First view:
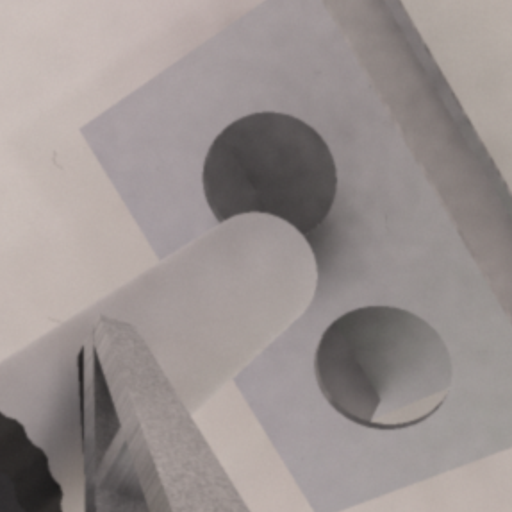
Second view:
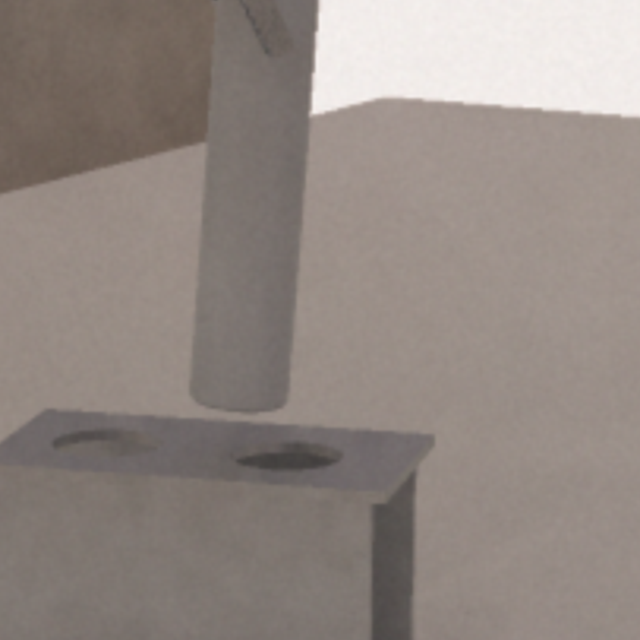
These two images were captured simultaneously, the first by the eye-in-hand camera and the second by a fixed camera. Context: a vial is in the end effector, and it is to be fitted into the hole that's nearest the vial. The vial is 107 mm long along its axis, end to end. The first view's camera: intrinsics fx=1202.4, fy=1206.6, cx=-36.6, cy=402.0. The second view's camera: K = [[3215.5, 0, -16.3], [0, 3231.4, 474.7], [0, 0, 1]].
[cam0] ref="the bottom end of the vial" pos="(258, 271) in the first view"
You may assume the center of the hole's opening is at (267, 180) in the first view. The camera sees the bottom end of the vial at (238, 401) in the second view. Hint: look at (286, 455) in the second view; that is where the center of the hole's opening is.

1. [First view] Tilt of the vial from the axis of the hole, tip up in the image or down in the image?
down
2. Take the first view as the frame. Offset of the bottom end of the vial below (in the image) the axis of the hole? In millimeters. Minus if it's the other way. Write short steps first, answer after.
Tip at (258, 271), hole at (267, 180)
Gap along the axis ≈ 9.4 mm
Pushed straight in, it lands at (272, 255)
Its miss has a component of 73.7 px down in the image
Scale that way ≈ 5.4 px/mm
Offset = 73.7 / 5.4 = 13.6 mm
Answer: 13.6
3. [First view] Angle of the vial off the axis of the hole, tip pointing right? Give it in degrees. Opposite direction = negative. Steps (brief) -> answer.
Tip at (258, 271)
50 mm back along its center line: (143, 359)
If it were straight, that would be at (161, 377)
The difference has a component of 19.5 px left
At about 6.74 px/mm, that's 19.5 / 6.74 = 2.9 mm
Its tail end leans asin(2.9 / 50) = 3° that way, so its tip points right
Answer: 3
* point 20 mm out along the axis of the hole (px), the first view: (234, 209)
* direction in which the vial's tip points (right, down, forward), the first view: [0.52, -0.34, 0.78]
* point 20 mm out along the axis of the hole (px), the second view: (287, 363)
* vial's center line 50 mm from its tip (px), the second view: (255, 169)
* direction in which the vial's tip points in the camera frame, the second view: [-0.05, 0.96, 0.26]
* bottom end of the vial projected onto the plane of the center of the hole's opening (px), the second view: (238, 444)
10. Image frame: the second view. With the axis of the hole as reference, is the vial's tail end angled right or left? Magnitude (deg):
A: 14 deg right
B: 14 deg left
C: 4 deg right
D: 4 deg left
C
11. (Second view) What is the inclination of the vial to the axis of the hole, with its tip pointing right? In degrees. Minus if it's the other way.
-4
